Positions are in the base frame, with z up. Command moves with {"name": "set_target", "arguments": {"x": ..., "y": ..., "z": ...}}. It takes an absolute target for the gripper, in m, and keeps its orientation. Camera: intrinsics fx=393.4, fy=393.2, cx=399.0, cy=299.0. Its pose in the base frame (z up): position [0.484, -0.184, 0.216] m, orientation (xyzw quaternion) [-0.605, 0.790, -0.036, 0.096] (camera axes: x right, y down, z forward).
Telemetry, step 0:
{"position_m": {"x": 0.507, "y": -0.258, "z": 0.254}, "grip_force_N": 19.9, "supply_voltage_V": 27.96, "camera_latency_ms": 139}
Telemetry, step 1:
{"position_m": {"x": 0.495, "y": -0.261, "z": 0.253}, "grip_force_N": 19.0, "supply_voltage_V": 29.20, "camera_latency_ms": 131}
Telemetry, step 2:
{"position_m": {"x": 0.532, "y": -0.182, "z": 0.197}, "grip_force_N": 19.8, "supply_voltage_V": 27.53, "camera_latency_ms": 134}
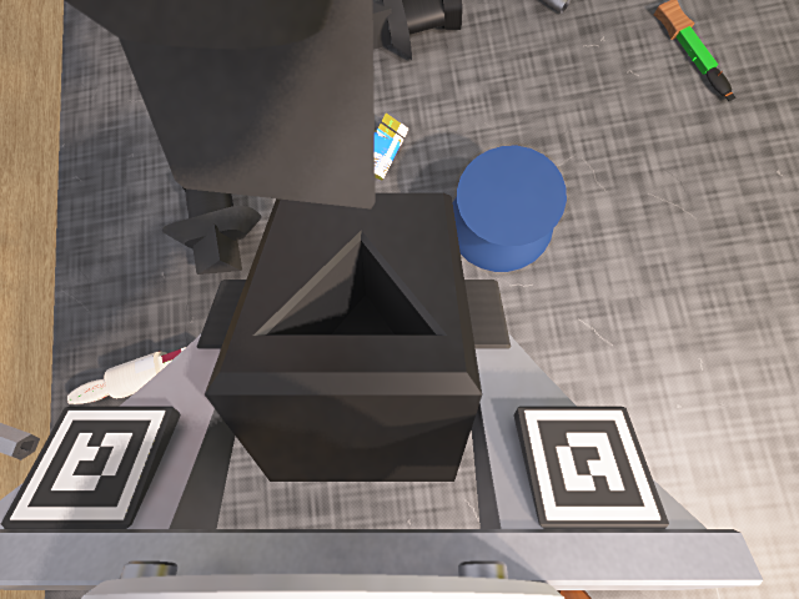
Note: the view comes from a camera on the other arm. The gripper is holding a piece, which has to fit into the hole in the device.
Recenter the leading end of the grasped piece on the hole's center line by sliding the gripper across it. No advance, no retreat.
{"name": "set_target", "arguments": {"x": 0.531, "y": -0.188, "z": 0.196}}

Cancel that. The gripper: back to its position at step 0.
{"name": "set_target", "arguments": {"x": 0.507, "y": -0.258, "z": 0.254}}
